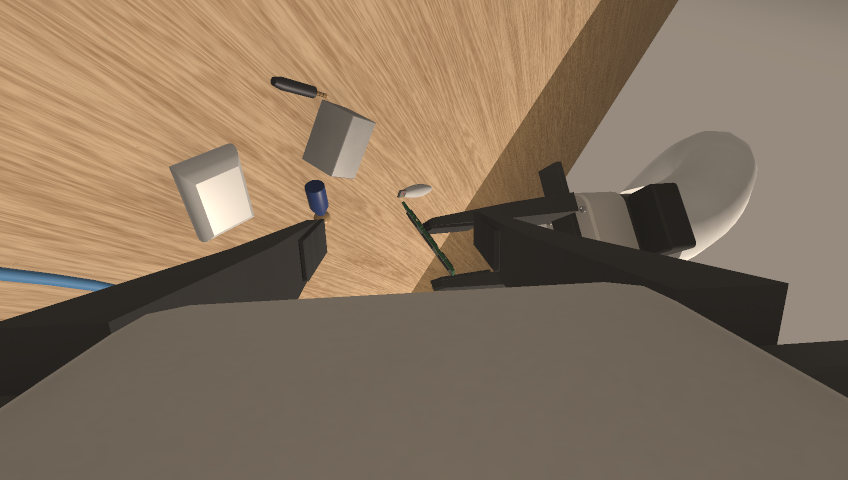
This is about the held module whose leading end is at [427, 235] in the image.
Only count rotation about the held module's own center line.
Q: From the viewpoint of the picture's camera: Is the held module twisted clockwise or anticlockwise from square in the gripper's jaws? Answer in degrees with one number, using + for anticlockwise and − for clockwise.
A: 24
